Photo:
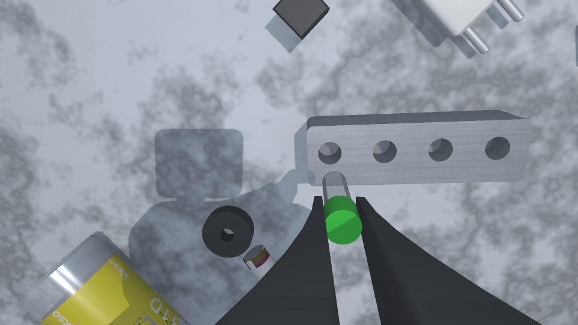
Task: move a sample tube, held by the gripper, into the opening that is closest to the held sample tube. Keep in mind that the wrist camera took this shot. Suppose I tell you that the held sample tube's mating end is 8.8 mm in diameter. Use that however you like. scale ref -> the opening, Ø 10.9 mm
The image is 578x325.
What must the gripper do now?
It's lined up and straight, so push it straight in.
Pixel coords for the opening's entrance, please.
x=329, y=153
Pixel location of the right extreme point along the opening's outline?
x=341, y=151
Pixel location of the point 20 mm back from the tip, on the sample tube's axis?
x=338, y=203
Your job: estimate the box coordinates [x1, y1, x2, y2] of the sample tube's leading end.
[323, 171, 344, 191]
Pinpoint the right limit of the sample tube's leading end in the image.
x=344, y=179
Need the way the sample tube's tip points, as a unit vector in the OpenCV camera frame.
[0.05, -0.29, 0.96]
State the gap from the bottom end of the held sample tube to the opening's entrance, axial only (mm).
38.3
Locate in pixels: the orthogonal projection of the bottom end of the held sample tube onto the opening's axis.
x=334, y=181
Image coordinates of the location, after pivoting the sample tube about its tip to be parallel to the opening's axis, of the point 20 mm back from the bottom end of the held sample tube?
x=337, y=203
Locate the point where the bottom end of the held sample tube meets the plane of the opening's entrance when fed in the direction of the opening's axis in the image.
x=329, y=153
